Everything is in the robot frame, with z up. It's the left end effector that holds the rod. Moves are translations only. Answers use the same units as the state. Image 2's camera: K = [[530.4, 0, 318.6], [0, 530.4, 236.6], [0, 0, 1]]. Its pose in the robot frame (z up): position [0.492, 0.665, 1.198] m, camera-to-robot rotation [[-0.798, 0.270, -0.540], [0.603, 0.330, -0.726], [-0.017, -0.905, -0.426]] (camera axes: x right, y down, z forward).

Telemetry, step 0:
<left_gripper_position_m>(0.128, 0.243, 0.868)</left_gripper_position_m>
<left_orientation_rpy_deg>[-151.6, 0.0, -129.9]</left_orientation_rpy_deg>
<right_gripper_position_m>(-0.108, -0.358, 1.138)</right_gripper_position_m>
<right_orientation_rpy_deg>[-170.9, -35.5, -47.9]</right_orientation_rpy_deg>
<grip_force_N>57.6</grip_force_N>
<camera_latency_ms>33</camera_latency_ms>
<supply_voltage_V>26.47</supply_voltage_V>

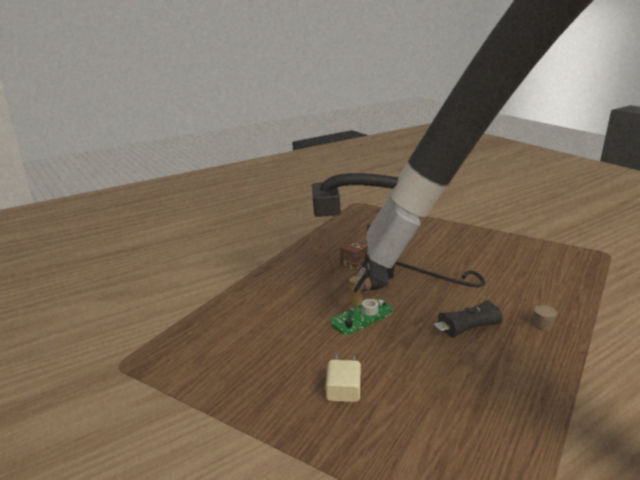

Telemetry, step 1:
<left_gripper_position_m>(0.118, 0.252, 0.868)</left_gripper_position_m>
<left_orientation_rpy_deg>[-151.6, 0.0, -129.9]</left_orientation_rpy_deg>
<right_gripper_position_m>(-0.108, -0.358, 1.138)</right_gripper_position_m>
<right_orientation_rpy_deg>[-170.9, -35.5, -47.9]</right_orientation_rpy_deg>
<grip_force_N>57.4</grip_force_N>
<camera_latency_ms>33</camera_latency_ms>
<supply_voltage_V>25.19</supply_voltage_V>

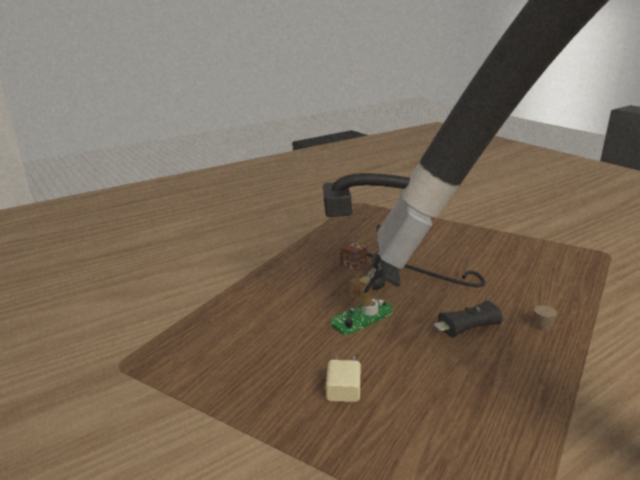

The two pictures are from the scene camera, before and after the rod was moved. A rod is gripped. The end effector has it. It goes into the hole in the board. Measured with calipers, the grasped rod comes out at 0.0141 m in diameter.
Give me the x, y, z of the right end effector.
(-0.108, -0.358, 1.138)

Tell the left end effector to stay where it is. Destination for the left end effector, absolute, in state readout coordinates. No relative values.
(0.118, 0.252, 0.868)
